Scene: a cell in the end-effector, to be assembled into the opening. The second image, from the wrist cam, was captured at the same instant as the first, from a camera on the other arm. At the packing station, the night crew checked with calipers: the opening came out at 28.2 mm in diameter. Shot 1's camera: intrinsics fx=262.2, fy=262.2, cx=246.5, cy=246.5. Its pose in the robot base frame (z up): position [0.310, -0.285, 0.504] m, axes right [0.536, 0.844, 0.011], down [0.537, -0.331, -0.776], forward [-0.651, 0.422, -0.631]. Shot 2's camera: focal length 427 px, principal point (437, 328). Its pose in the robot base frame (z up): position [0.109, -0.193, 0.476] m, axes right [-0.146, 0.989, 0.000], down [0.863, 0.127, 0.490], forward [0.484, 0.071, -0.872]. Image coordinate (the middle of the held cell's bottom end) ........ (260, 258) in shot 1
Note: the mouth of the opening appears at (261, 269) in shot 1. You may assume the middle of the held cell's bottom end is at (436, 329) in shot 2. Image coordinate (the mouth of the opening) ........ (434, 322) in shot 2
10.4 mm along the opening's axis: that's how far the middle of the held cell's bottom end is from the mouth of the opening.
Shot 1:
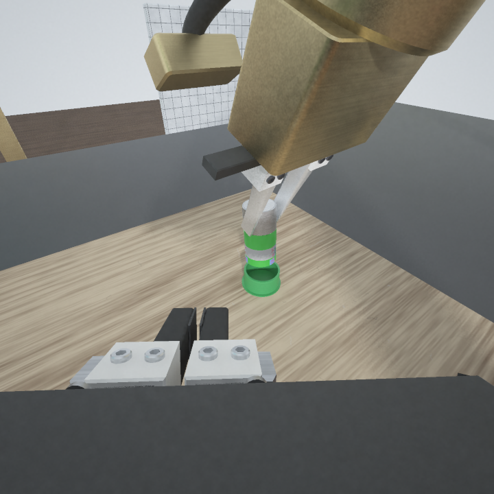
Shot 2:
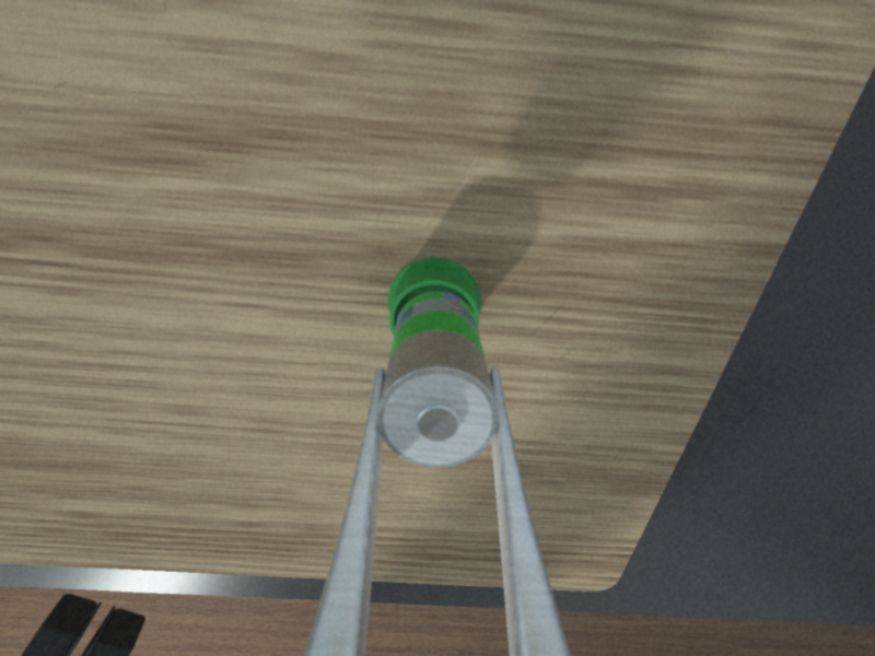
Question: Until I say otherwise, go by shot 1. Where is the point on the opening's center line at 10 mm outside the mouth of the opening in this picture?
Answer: (262, 260)

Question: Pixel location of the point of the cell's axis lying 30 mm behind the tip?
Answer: (259, 227)

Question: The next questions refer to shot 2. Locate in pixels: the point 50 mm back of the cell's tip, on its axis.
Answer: (437, 421)

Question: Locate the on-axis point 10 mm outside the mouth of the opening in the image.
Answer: (434, 336)

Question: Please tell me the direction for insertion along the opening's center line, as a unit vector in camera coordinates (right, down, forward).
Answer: [0.00, -0.49, 0.87]

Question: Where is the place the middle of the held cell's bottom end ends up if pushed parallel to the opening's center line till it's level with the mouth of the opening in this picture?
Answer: (436, 314)

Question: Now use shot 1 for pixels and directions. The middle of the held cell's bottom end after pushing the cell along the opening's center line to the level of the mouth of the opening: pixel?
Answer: (260, 266)

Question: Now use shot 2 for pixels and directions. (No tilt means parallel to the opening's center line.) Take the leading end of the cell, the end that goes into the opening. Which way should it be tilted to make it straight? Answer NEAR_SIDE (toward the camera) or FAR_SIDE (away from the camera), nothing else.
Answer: NEAR_SIDE

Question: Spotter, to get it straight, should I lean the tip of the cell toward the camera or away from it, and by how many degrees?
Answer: Toward the camera, 6°

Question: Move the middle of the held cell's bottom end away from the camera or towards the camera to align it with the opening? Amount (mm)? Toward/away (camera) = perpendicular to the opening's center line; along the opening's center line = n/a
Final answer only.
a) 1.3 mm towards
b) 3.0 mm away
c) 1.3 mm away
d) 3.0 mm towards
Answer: b

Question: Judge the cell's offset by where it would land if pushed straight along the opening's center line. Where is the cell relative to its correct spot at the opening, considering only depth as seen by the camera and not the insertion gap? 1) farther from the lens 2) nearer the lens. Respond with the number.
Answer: 2

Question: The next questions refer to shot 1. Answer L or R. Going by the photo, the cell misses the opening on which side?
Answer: L

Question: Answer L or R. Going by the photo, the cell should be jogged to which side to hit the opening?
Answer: R
